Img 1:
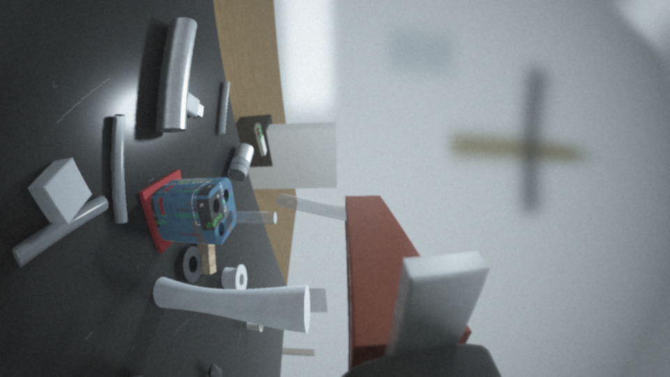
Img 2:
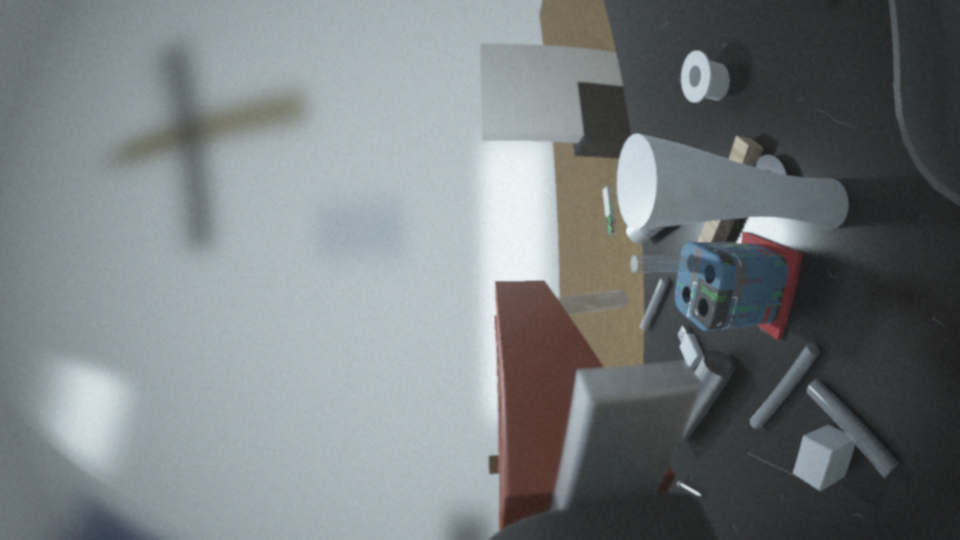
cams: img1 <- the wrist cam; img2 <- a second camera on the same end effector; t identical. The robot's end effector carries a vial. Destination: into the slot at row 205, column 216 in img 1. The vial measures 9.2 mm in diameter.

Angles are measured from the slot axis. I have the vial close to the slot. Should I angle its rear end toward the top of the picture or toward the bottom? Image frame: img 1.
Top
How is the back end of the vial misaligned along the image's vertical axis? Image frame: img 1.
Tilted down
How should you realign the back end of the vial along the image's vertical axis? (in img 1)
Tilt it up
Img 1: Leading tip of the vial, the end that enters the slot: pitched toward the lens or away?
Away
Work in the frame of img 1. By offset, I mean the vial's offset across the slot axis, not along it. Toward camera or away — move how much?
13.5 mm toward the camera.
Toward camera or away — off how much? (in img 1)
13.5 mm away from the camera.
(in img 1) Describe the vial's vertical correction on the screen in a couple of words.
Move it down
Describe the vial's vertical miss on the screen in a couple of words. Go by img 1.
Too far up
